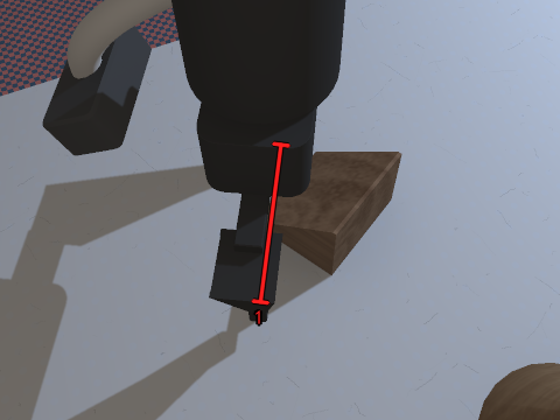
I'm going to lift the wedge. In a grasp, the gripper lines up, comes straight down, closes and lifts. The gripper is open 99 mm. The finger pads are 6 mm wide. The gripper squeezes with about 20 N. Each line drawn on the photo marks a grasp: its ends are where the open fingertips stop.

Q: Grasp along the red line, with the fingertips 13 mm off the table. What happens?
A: It slips out of the fingers as they lift.
